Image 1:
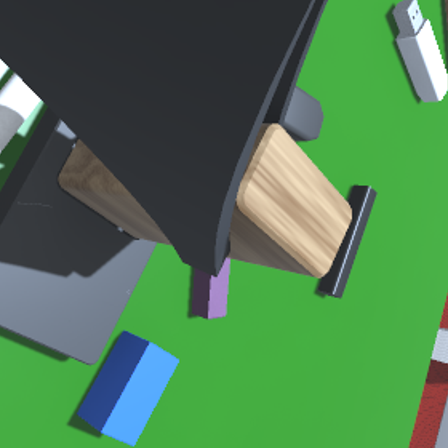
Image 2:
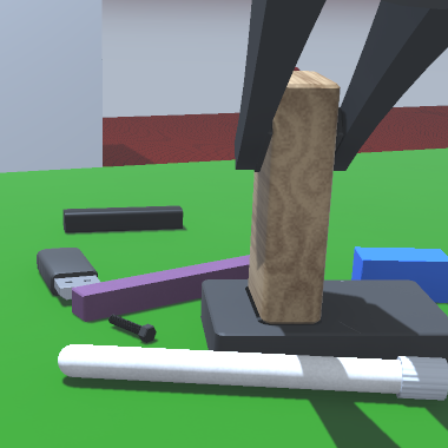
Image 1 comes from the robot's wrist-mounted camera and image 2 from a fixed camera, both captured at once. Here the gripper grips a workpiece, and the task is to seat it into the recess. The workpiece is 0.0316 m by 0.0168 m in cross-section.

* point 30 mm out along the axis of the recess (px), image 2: (288, 204)

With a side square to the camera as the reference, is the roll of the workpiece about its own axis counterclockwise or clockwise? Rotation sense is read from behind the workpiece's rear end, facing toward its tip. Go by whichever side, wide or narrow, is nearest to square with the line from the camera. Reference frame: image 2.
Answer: counterclockwise
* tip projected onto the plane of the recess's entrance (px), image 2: (282, 304)

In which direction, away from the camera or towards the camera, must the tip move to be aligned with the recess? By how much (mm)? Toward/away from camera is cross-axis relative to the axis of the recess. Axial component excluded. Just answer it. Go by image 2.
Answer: 0.5 mm away
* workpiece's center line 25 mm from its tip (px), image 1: (169, 193)
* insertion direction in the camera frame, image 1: [-0.63, -0.18, 0.76]
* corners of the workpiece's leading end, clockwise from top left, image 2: (249, 286), (298, 286), (318, 323), (264, 323)
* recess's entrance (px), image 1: (114, 188)
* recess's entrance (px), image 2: (281, 304)
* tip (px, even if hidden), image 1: (112, 187)
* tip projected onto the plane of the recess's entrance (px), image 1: (112, 187)
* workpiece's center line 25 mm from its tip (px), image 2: (288, 221)
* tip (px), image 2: (282, 304)
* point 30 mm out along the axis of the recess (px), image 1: (184, 195)
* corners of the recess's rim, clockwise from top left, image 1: (84, 124), (167, 191), (140, 244), (51, 184)
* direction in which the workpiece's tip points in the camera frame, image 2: [-0.03, 0.94, 0.33]

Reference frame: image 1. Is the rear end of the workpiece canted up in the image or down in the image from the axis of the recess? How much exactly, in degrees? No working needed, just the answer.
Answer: 0 deg
